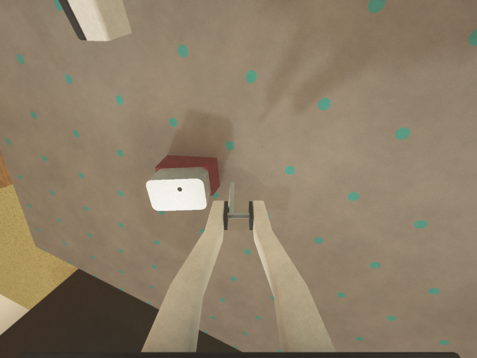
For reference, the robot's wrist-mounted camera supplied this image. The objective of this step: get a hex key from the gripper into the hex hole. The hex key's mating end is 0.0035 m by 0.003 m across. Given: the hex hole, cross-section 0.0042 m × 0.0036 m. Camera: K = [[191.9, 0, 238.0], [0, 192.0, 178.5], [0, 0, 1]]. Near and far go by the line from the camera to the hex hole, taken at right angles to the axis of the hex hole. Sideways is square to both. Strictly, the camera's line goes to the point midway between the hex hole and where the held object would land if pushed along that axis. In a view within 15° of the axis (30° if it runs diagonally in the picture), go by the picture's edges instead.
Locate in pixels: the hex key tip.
(232, 183)

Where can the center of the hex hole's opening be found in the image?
(179, 189)

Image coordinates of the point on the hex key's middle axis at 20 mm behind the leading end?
(231, 202)

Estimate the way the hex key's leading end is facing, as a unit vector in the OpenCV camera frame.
[0.00, -0.59, 0.81]

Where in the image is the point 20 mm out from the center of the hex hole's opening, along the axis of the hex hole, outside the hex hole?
(171, 203)

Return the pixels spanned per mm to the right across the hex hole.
1.3

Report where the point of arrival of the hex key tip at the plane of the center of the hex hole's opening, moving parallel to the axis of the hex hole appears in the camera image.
(232, 179)

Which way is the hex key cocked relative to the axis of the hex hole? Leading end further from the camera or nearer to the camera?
Nearer

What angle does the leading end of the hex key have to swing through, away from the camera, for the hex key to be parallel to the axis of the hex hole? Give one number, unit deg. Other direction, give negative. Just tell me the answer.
+9

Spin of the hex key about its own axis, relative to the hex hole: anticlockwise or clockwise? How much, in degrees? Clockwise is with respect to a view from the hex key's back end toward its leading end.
Can't tell exactly from this view: probably between 17 degrees clockwise and 45 degrees anticlockwise. I'd look again from closer, or from another side.

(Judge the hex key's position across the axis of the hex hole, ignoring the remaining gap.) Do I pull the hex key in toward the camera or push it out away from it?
Push it out away from the camera, 24 mm.

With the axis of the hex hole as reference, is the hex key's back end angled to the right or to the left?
Right

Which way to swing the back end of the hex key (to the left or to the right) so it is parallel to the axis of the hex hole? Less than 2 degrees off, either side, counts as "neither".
Left
